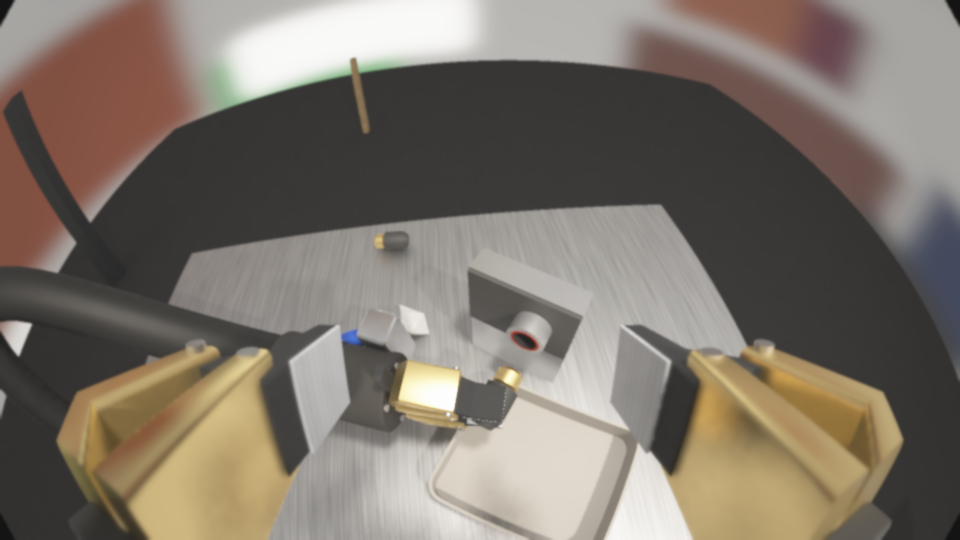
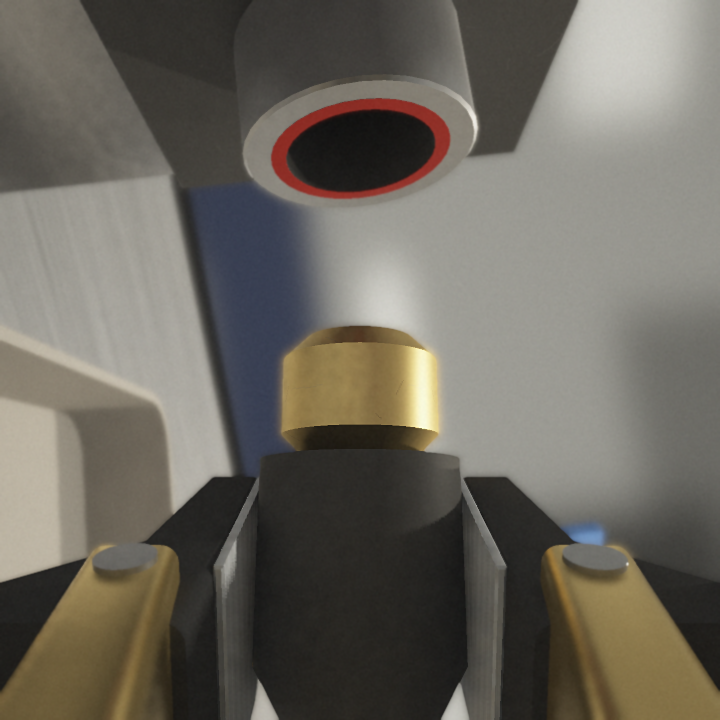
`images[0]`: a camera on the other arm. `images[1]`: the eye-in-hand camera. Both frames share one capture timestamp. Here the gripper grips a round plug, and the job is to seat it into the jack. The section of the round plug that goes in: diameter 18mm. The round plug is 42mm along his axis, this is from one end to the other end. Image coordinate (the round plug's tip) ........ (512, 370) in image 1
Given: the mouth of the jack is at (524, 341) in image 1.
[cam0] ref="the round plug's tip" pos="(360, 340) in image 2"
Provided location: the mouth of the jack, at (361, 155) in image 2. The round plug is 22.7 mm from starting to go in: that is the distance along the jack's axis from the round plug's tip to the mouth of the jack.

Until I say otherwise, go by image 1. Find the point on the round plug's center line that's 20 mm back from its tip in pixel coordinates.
(498, 396)
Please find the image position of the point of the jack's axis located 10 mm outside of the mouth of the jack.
(518, 352)
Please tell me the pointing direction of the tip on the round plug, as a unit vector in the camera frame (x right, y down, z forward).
[0.50, -0.73, 0.47]
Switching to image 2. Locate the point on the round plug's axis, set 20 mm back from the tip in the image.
(360, 514)
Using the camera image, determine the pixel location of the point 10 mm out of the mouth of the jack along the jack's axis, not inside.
(371, 229)
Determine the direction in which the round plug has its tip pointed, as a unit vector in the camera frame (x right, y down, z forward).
[0.00, -0.97, 0.24]
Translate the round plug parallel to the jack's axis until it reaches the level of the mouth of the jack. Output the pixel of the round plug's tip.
(338, 168)
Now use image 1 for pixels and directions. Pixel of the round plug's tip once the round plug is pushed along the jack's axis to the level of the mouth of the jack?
(527, 344)
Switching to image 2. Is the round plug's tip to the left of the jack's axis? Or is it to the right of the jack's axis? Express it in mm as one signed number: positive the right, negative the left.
-3.0
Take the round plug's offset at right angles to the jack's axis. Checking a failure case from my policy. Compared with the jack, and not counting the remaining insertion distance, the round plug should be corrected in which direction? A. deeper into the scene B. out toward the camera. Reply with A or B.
B
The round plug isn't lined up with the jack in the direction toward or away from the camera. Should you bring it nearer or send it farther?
Nearer
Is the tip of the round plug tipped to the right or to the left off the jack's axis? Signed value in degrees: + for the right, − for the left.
+7
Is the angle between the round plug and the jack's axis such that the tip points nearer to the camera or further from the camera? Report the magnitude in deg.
1° further
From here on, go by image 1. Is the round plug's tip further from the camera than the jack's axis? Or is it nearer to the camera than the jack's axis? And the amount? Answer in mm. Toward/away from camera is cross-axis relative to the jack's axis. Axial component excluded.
2.5 mm further
